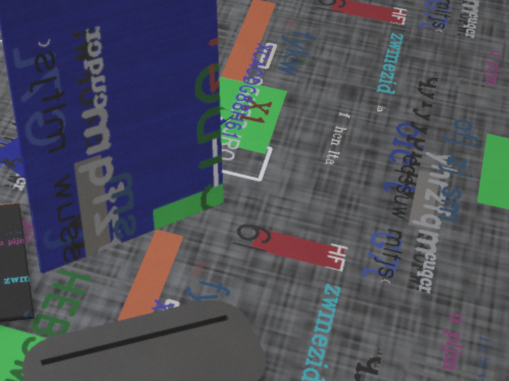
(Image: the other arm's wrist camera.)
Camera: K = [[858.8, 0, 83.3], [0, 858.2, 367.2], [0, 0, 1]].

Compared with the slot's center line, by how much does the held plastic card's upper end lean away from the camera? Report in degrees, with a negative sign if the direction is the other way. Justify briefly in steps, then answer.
If it were straight, the held plastic card would be seen about 43° from end-on
It's seen about 65° from end-on
Its upper end leans 65 - 43 = 22° away from the camera, so its tip points toward the camera
=> 22
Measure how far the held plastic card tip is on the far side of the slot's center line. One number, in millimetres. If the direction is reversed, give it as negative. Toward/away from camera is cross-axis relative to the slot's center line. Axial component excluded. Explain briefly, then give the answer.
Tip at (136,236), slot at (136,339)
Gap along the axis ≈ 39.6 mm
Pushed straight in, it lands at (130,333)
Its miss has a component of 6.2 px away from the camera
Scale that way ≈ 2.87 px/mm
Offset = 6.2 / 2.87 = 2.2 mm
=> 2.2
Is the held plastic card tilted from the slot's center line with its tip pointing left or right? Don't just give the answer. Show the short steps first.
Tip at (136,236)
50 mm back along its center line: (116,21)
If it were straight, that would be at (146,60)
The difference has a component of 34.6 px left
At about 4.91 px/mm, that's 34.6 / 4.91 = 7.0 mm
Its upper end leans asin(7.0 / 50) = 8° that way, so its tip points right
=> right
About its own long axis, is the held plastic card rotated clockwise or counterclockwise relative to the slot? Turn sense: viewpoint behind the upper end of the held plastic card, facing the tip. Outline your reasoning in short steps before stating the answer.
Across its tip, its midline runs from (46,271) to (218,204)
Matched to the slot, that would run from (34,259) to (234,214)
So it's rolled about 18° counterclockwise
=> counterclockwise
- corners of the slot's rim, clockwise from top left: (42,359), (224,315), (227,320), (43,365)
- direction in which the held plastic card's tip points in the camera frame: [0.12, 0.83, 0.54]
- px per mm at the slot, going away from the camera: 2.9
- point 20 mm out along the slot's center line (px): (139,294)
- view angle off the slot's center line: 36°
